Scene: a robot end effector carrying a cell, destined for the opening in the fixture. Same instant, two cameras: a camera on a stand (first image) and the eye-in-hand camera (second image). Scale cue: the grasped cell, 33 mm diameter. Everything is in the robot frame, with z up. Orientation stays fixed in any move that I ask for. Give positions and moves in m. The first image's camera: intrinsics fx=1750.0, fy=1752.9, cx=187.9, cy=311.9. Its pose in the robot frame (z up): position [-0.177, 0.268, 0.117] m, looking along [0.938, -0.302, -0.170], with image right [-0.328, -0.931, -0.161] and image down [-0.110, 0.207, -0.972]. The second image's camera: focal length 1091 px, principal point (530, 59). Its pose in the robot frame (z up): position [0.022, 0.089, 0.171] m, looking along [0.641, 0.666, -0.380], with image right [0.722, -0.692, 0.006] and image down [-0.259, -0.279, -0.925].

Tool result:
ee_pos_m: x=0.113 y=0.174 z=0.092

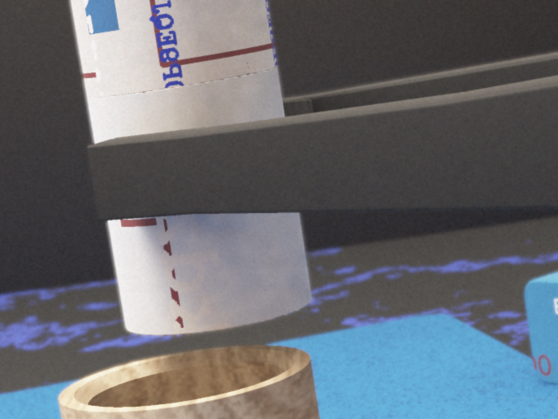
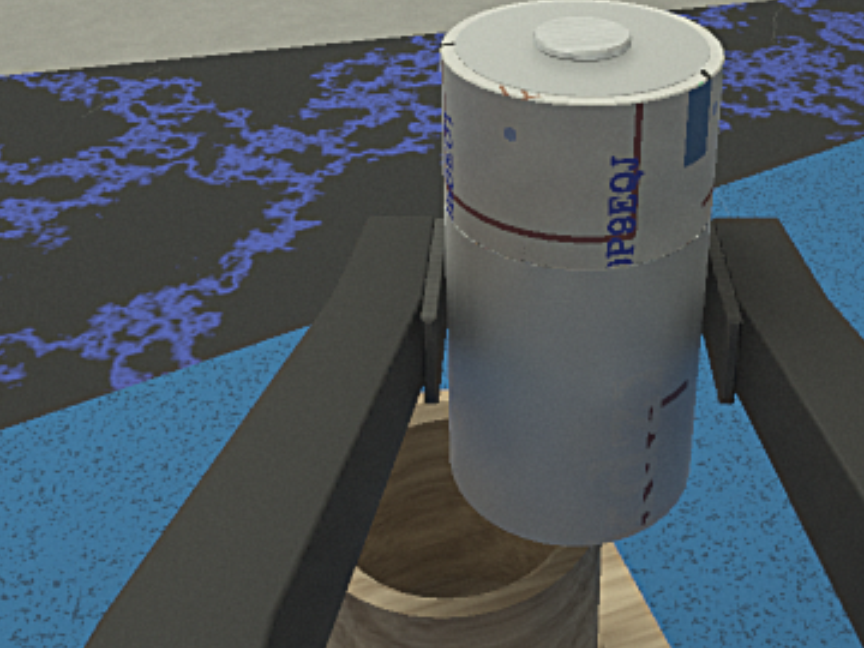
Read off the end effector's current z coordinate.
0.092
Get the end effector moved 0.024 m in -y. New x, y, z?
x=0.113 y=0.150 z=0.092
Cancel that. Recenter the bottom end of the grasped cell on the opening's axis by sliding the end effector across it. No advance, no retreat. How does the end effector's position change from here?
x=-0.011 y=0.012 z=0.000
